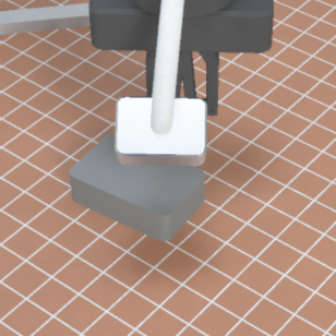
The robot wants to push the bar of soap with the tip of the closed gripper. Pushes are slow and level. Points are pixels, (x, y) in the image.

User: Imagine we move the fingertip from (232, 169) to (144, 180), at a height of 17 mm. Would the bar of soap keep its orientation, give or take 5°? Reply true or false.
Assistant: false
